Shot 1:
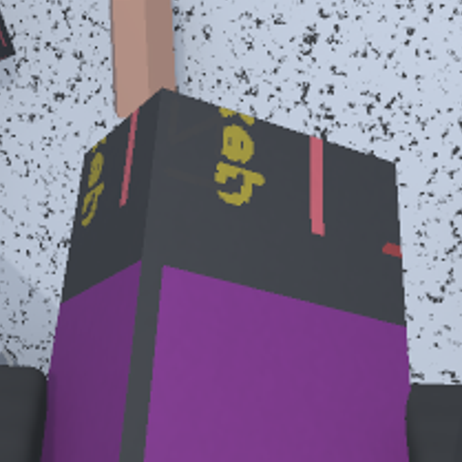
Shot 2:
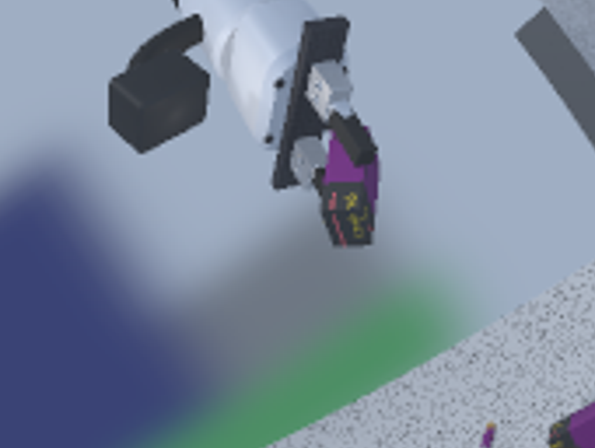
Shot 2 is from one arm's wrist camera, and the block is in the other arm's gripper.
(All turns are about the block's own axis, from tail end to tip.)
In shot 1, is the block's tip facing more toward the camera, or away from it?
away
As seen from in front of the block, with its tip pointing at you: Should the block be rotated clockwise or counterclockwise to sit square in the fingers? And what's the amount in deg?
clockwise, 26.4 deg
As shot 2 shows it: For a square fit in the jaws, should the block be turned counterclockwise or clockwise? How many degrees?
clockwise, 26.4 deg
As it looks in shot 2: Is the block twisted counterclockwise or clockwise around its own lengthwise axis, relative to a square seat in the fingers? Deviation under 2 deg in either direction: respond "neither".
counterclockwise
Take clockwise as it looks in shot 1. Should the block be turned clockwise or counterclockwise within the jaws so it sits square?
counterclockwise
